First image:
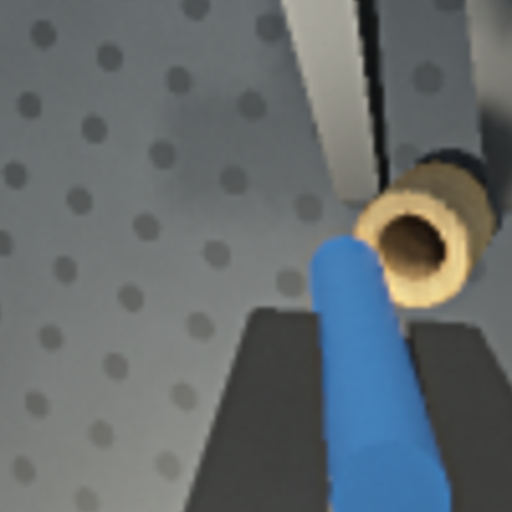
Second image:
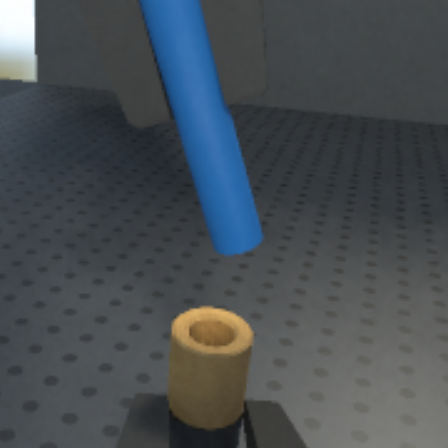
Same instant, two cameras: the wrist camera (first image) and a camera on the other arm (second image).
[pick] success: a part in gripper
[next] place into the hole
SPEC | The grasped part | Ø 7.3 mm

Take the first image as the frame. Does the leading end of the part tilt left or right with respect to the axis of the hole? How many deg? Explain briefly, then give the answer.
Leading end at (346, 273)
30 mm back along its center line: (369, 391)
If it were straight, that would be at (237, 382)
The difference has a component of 126.6 px right
At about 12.72 px/mm, that's 126.6 / 12.72 = 10.0 mm
Its rear end leans asin(10.0 / 30) = 19° that way, so its leading end points left
Final answer: 19° left
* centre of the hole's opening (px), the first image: (410, 248)
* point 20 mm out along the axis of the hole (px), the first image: (362, 303)
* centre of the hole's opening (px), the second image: (212, 329)
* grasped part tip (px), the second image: (237, 241)
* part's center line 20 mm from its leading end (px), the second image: (201, 113)
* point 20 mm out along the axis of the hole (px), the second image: (223, 219)
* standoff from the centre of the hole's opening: 17.5 mm
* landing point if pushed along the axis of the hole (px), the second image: (226, 338)
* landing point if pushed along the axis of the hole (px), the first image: (389, 228)
